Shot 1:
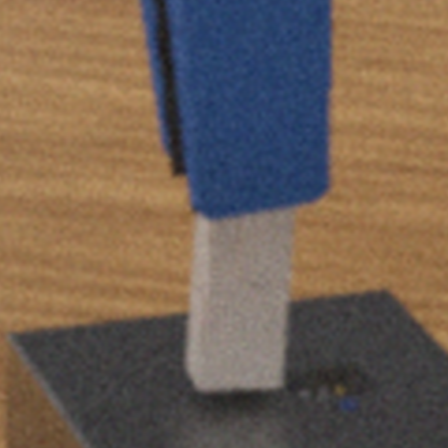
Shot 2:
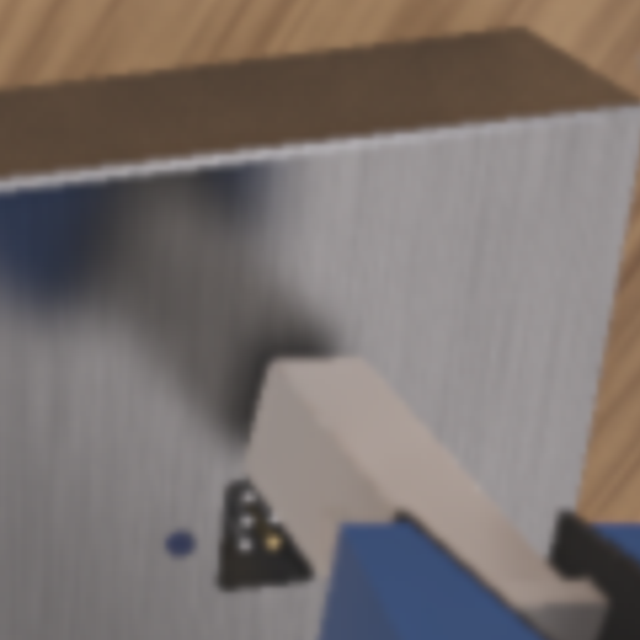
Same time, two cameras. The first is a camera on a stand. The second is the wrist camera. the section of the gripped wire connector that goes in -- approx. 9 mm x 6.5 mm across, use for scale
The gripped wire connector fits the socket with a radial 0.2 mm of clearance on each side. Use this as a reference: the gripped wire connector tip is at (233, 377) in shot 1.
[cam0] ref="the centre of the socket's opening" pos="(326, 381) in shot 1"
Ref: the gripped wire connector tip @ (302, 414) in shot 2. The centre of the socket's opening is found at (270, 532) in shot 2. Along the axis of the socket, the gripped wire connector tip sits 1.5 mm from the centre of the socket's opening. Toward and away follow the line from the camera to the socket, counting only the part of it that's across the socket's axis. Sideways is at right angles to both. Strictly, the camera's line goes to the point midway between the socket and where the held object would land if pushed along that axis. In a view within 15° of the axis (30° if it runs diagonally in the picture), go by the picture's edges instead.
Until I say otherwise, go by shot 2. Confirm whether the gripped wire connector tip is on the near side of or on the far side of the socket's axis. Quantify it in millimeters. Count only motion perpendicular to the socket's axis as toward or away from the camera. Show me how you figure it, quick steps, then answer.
Shot 2: tip at (302, 414), socket at (270, 532)
Shot 1: tip at (233, 377), socket at (326, 381)
Let g be the gap along the axis, d the offset away from shot 2's camera, and s the offset to the right in shot 2
s ≈ 6.4 mm
In shot 2 it looks -5.3 mm out along the axis: 0.66 g + 0.75 d - 0.02 s = -5.3
In shot 1 it looks -0.1 mm out along the axis: 0.91 g + 0.36 d + 0.23 s = -0.1
Solving: g = 1.5 mm, d = -8.2 mm
Final answer: 8.2 mm to the near side
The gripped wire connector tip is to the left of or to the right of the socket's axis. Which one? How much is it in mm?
6.4 mm right
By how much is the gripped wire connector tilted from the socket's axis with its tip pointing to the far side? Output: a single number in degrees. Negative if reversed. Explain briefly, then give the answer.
Tip at (302, 414)
10 mm back along its center line: (373, 502)
If it were straight, that would be at (373, 497)
The difference has a component of 4.2 px to the far side
At about 12.84 px/mm, that's 4.2 / 12.84 = 0.3 mm
Its rear end leans asin(0.3 / 10) = 2° that way, so its tip points to the near side
Final answer: -2
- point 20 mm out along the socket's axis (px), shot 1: (336, 201)
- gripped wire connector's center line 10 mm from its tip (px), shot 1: (240, 287)
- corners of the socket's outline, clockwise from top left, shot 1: (273, 373), (355, 363), (380, 390), (297, 400)
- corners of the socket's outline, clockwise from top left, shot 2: (224, 481), (327, 469), (314, 582), (215, 593)
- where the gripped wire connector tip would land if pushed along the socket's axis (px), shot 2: (292, 403)
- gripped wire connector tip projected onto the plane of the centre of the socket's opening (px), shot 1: (232, 390)
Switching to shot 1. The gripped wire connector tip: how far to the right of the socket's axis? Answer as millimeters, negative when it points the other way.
-9.8
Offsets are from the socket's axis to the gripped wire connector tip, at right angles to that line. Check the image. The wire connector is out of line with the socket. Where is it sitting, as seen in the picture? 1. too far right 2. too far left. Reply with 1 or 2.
2
